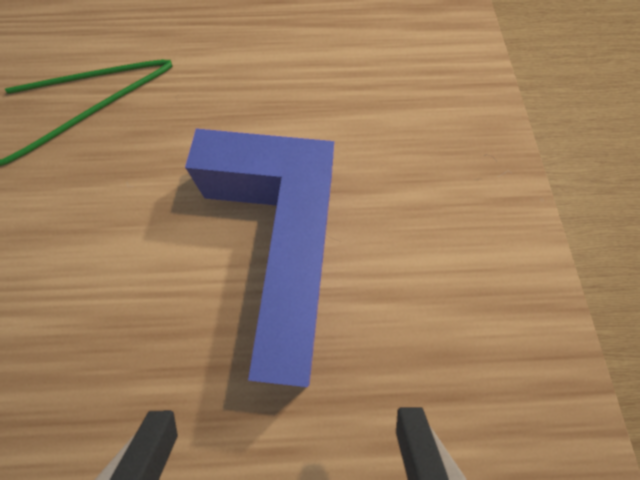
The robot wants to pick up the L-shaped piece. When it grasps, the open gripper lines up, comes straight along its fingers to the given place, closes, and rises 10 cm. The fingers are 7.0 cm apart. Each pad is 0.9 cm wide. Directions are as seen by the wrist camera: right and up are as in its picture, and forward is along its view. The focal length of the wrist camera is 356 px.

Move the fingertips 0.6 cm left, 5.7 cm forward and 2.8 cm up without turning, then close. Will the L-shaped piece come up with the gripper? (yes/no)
yes

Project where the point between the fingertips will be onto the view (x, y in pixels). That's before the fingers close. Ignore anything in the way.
[285, 302]

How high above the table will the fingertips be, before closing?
2.0 cm

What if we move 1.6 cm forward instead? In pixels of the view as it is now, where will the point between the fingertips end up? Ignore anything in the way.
[290, 398]

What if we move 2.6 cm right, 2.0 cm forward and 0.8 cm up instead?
[361, 374]
